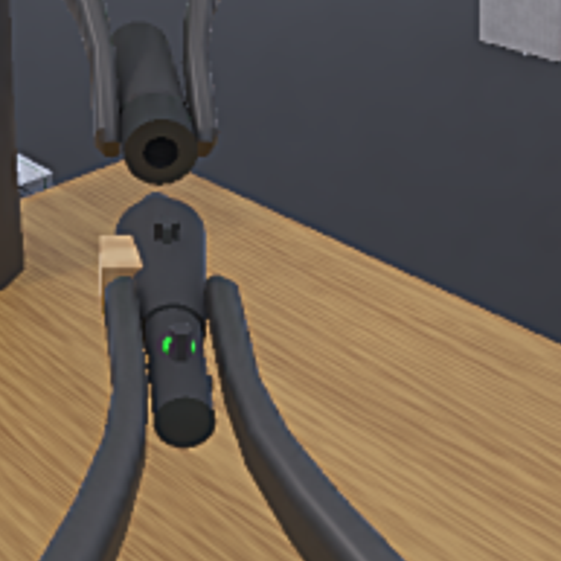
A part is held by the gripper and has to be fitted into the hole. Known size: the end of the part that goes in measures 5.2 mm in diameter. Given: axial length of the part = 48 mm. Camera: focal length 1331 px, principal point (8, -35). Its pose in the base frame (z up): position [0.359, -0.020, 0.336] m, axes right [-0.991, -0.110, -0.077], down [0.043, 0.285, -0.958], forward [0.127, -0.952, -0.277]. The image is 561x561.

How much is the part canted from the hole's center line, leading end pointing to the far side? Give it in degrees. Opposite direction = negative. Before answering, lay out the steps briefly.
Leading end at (155, 206)
30 mm back along its center line: (172, 328)
If it were straight, that would be at (180, 328)
The difference has a component of 1.7 px to the near side
At about 6.61 px/mm, that's 1.7 / 6.61 = 0.3 mm
Its back end leans asin(0.3 / 30) = 1° that way, so its leading end points to the far side
=> 1
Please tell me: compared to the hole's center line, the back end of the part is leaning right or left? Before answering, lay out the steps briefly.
Leading end at (155, 206)
30 mm back along its center line: (172, 328)
If it were straight, that would be at (180, 328)
The difference has a component of 8.6 px left
At about 7.89 px/mm, that's 8.6 / 7.89 = 1.1 mm
Its back end leans asin(1.1 / 30) = 2° that way, so its leading end points right
=> left
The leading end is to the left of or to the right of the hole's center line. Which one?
left
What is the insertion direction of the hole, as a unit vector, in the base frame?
[0.11, -0.99, 0.07]
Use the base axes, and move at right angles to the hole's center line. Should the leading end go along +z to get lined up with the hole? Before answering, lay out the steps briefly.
Move right ≈ 2.4 mm, along [-0.98, -0.09, 0.15]
Move to the far side ≈ -2.7 mm, along [-0.14, -0.09, -0.99]
z: 2.4 × 0.15 + -2.7 × -0.99 = 3.0 mm
=> yes
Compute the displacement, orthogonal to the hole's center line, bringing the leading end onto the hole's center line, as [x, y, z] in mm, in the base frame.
[-2.0, 0.0, 3.0]
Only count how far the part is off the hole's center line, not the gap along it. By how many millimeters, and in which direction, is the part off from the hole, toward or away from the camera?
2.7 mm away from the camera
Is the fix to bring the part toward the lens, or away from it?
Toward the lens, 2.7 mm.
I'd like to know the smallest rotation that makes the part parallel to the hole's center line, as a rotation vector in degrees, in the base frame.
[0, 0, 2]
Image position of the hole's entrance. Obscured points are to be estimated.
(160, 152)
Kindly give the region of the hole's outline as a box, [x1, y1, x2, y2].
[143, 136, 178, 168]
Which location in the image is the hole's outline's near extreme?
(157, 137)
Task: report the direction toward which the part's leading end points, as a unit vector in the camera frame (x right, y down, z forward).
[0.04, -0.35, 0.94]
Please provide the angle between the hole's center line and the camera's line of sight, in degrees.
29°
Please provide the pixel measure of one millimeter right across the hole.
6.5
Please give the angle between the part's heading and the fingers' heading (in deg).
6°
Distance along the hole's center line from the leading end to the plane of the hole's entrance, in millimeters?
10.8 mm
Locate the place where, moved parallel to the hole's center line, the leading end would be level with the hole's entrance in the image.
(148, 170)
